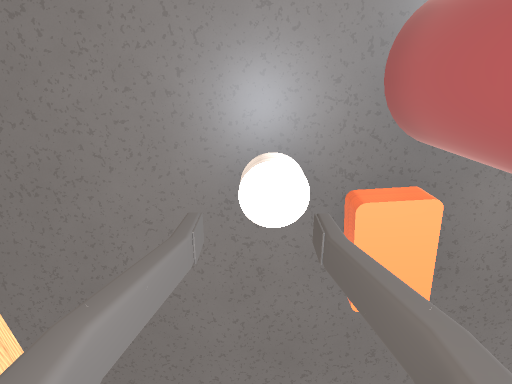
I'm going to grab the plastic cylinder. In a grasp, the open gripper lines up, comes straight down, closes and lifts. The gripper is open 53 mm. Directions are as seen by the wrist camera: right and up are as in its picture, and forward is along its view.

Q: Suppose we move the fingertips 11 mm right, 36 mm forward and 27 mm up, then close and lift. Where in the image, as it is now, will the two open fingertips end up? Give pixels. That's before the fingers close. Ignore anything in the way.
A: [231, 175] and [319, 176]

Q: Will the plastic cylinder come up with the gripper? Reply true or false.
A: true

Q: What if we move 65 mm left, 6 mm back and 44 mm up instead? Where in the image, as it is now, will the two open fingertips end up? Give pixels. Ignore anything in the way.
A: [61, 133] and [175, 133]

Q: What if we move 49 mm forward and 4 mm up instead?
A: [216, 212] and [298, 212]

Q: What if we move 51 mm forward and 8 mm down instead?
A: [217, 229] and [298, 230]

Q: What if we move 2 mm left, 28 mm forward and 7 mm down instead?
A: [208, 234] and [301, 234]
